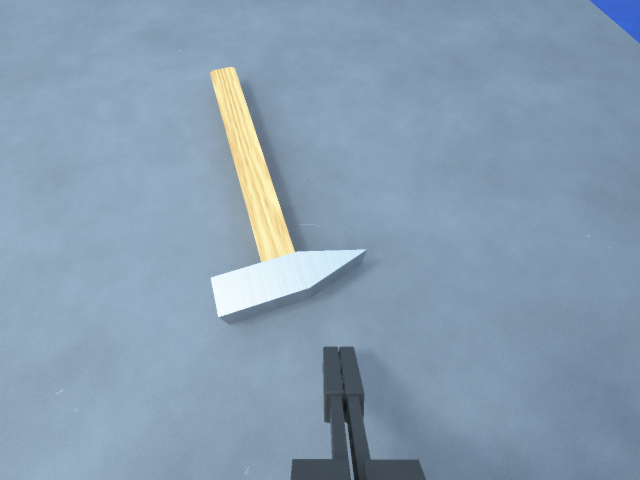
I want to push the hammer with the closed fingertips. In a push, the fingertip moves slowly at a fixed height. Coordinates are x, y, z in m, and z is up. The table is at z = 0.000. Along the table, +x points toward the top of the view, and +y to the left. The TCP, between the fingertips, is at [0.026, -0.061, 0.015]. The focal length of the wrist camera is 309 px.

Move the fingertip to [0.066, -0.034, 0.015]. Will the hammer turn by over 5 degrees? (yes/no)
no
